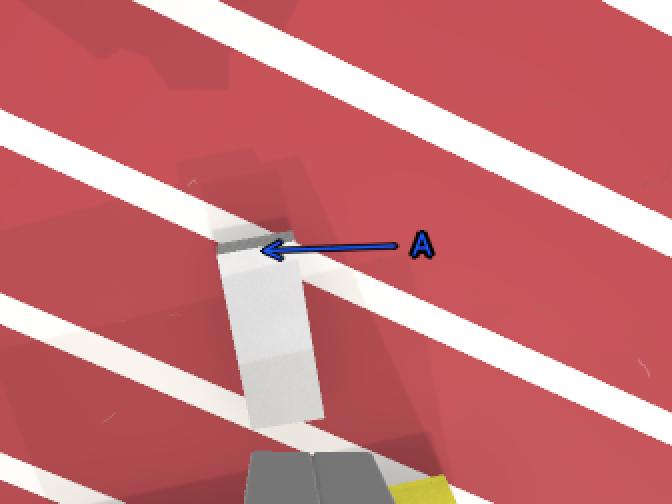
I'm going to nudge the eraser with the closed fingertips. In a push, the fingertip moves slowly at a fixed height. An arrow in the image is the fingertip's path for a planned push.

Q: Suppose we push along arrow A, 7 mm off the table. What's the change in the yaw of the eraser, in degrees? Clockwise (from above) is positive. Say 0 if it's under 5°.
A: -30
